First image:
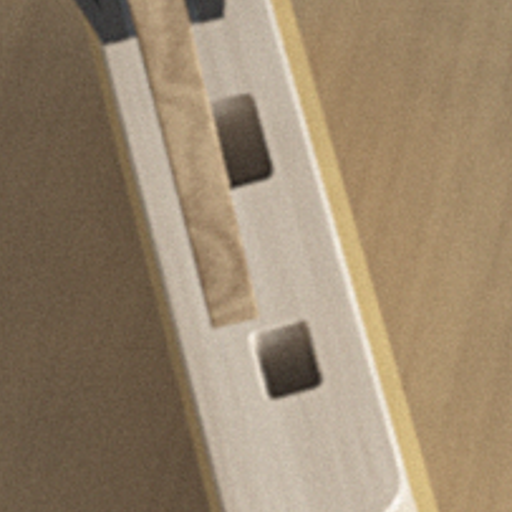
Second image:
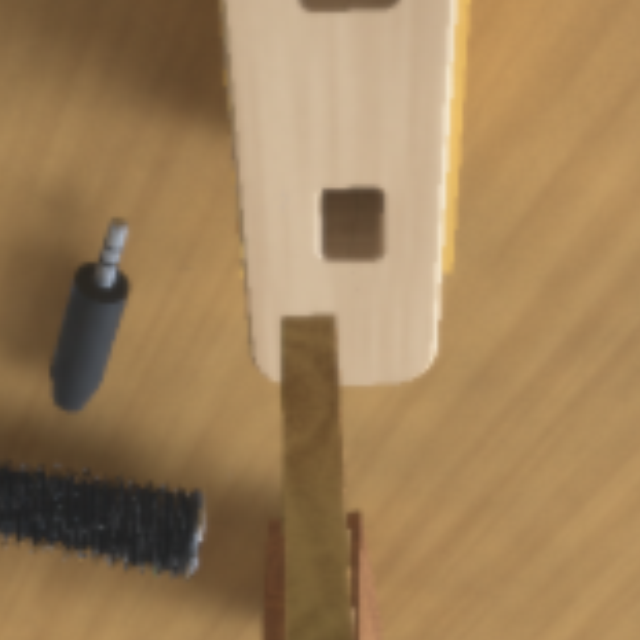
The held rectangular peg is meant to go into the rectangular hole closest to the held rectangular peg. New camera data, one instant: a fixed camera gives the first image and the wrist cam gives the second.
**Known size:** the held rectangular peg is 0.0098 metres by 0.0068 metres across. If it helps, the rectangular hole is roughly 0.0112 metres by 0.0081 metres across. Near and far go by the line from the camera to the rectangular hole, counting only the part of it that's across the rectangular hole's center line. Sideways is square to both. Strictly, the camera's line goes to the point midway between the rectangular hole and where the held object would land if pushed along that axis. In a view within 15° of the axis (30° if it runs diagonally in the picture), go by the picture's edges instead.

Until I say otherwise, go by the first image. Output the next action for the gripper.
Tilt the held rectangular peg's tail end 4° to the left and 6° nearer to the camera, pivoting on its tip. Shift the held rectangular peg 4.6 mm to the right. Then slide it straight in.

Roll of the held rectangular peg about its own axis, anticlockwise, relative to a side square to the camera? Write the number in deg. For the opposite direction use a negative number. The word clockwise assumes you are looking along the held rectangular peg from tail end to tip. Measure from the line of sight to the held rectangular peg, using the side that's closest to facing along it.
1

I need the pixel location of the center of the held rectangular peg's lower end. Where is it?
[228, 295]

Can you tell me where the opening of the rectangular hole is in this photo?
[286, 359]

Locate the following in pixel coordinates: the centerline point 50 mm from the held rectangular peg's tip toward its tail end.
[172, 67]

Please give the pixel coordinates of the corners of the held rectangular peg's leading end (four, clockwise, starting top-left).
[197, 274], [245, 262], [260, 317], [212, 329]

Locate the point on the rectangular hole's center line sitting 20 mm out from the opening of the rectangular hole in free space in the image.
[263, 294]

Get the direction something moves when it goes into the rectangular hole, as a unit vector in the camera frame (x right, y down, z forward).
[-0.01, 0.43, 0.90]

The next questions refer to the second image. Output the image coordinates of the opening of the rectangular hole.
[350, 225]

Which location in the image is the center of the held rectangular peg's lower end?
[309, 348]

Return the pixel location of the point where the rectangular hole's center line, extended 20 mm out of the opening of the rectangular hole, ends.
[348, 337]

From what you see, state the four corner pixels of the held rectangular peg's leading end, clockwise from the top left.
[280, 316], [336, 313], [338, 379], [283, 382]

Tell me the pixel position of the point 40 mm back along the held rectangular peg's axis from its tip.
[317, 584]

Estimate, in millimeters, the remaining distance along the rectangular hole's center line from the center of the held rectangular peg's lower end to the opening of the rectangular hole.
21.9 mm

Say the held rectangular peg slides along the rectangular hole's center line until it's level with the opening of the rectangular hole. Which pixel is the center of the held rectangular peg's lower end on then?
[314, 225]

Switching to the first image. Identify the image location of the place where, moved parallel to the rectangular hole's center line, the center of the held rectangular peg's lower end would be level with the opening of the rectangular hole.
[254, 367]

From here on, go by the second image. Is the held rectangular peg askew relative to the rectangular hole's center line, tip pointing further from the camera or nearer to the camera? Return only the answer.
further
